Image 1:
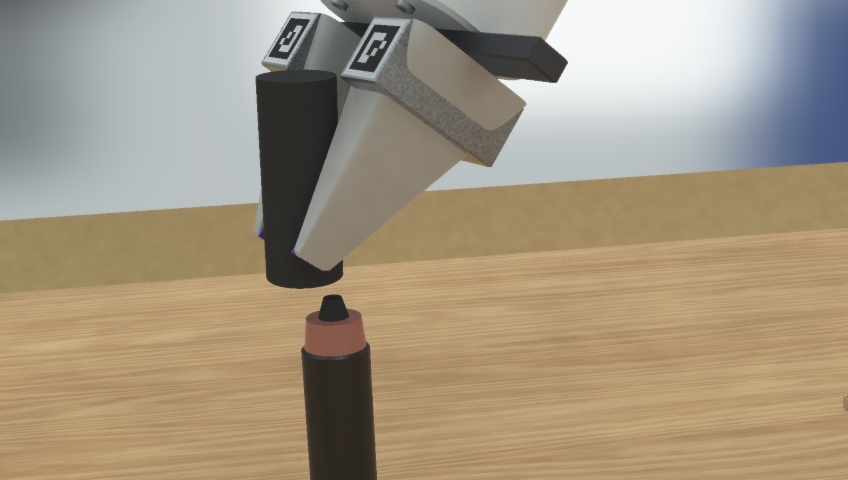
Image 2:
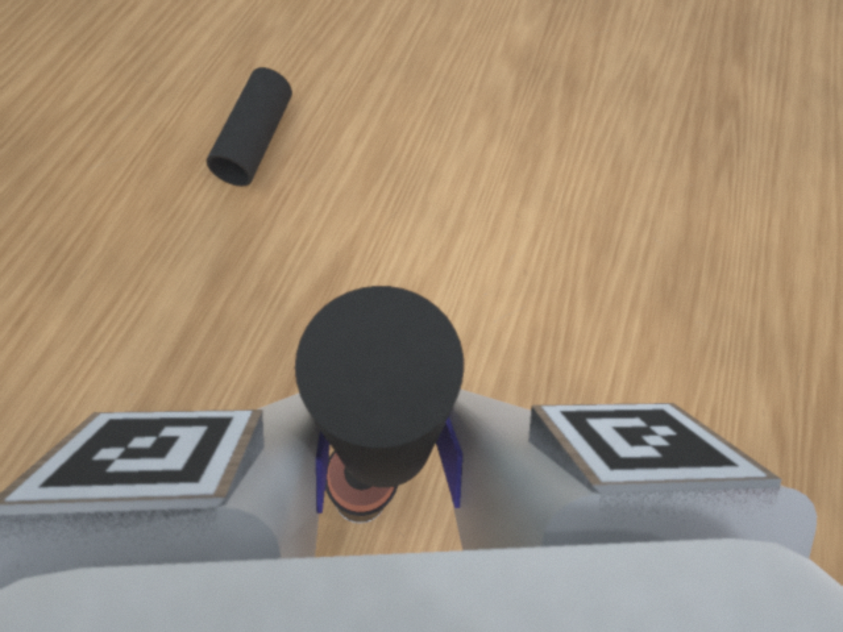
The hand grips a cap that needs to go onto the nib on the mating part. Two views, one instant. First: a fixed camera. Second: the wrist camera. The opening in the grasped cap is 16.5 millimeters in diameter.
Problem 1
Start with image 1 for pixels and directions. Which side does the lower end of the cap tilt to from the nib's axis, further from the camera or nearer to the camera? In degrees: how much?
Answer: 3° further

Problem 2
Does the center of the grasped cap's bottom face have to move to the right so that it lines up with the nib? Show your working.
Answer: Lower end at (304, 276), nib at (332, 297)
Gap along the axis ≈ 5.4 mm
Pushed straight on, it lands at (306, 296)
Its miss has a component of 26.1 px to the left
Scale that way ≈ 3.99 px/mm
Offset = 26.1 / 3.99 = 6.5 mm
=> yes

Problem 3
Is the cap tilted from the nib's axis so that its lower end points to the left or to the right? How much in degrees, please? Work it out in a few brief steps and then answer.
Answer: Lower end at (304, 276)
50 mm back along its center line: (296, 78)
If it were straight, that would be at (291, 76)
The difference has a component of 4.8 px to the right
At about 4.2 px/mm, that's 4.8 / 4.2 = 1.1 mm
Its upper end leans asin(1.1 / 50) = 1° that way, so its lower end points to the left
=> 1° left

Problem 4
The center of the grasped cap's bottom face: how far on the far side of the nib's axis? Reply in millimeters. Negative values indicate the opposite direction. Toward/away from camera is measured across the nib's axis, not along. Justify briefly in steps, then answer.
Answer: Lower end at (304, 276), nib at (332, 297)
Gap along the axis ≈ 5.4 mm
Pushed straight on, it lands at (306, 296)
Its miss has a component of 2.3 px further from the camera
Scale that way ≈ 1.16 px/mm
Offset = 2.3 / 1.16 = 2.0 mm
=> 2.0
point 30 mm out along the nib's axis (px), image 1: (325, 180)
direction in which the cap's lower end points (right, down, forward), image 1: [0.01, 0.96, 0.30]
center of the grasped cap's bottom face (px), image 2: (385, 438)
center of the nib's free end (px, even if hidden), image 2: (362, 468)
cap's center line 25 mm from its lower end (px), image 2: (383, 410)
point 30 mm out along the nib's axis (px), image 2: (363, 444)
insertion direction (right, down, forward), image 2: [-0.10, 0.40, 0.91]
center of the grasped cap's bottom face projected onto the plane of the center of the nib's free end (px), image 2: (383, 442)
